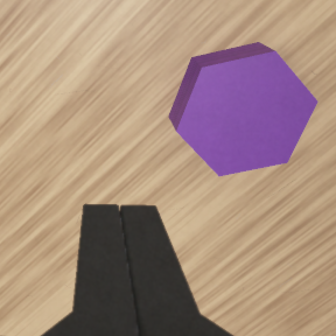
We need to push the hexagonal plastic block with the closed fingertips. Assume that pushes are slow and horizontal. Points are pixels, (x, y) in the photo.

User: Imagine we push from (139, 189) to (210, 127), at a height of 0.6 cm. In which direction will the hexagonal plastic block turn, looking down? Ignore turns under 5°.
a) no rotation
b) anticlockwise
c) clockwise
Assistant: a
